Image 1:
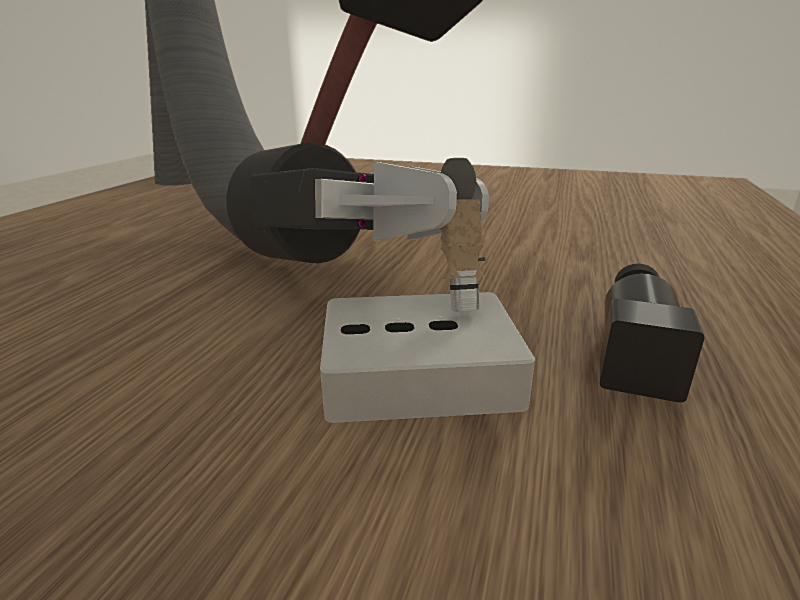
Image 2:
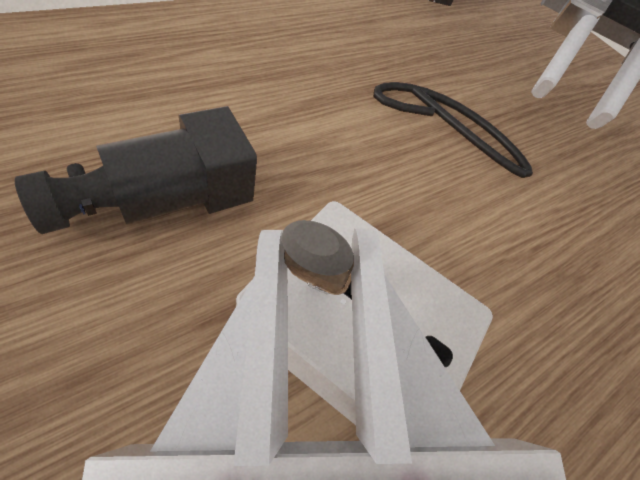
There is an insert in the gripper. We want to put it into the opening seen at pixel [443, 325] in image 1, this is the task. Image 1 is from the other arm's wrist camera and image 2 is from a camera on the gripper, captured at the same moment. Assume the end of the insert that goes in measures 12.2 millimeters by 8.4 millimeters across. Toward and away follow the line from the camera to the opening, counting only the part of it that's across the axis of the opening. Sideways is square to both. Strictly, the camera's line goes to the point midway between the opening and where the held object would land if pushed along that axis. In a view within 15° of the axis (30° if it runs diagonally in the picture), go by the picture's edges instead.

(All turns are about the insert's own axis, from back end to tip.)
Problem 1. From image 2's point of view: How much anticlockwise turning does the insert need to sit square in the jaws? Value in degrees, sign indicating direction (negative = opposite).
26.1
